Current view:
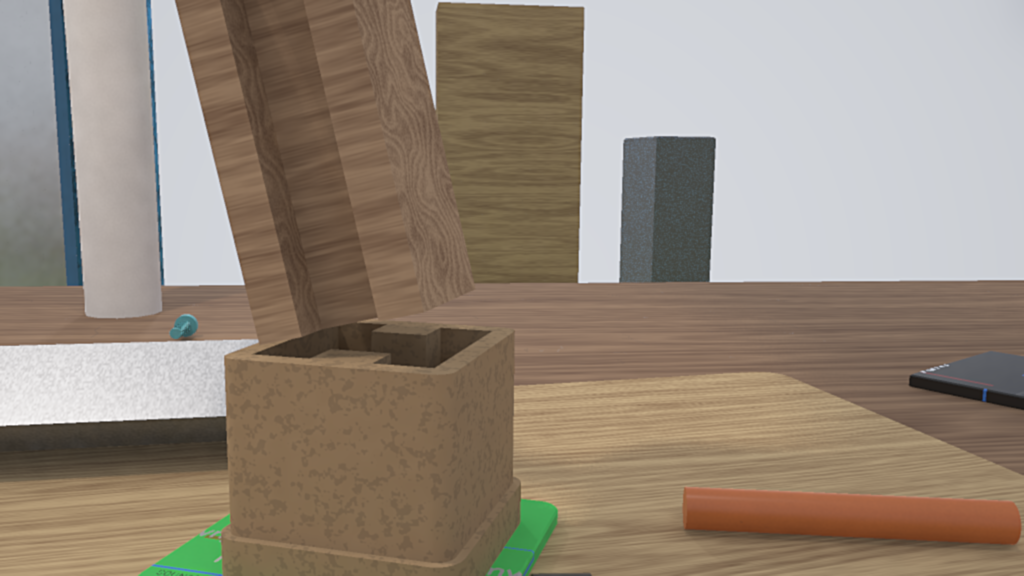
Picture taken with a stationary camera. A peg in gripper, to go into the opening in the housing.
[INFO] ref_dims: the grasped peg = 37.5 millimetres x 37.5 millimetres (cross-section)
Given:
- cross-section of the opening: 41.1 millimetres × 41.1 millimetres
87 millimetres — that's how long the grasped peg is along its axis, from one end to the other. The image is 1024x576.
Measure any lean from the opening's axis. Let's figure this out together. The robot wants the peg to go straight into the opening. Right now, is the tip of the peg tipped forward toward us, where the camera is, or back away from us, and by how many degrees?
Forward toward us, 6 degrees.

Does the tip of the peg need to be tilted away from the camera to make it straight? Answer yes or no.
yes

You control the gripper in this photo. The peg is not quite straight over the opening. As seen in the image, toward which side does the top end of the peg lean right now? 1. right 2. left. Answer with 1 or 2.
2

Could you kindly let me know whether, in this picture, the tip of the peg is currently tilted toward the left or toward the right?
The tip is tilted toward the right.

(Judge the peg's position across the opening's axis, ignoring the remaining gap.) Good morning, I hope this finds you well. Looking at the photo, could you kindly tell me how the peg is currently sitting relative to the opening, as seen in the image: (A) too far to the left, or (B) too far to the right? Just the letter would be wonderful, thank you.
A

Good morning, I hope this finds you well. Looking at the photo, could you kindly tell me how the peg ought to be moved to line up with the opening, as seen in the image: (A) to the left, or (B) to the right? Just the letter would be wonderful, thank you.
B
